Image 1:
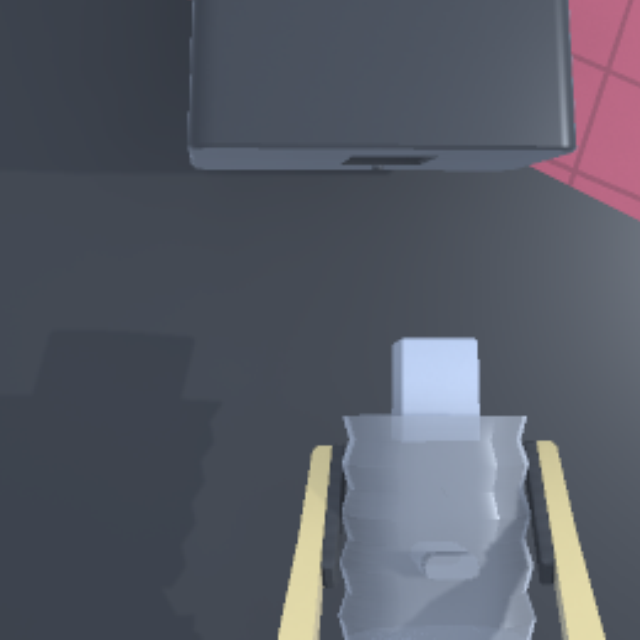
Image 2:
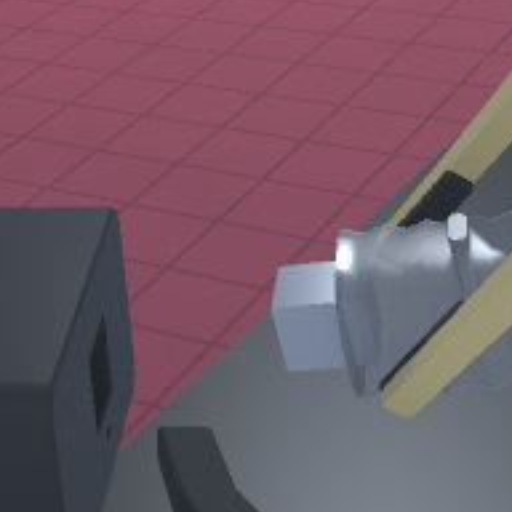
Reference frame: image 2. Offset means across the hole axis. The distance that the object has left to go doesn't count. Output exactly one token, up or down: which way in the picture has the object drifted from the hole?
up
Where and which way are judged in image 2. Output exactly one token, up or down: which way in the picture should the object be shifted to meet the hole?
down
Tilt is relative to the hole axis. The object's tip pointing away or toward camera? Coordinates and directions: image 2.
away
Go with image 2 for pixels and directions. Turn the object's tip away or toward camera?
toward
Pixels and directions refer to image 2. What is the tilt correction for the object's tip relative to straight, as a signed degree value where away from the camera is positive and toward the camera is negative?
-6.6°
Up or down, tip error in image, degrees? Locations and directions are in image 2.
Down 5.8°
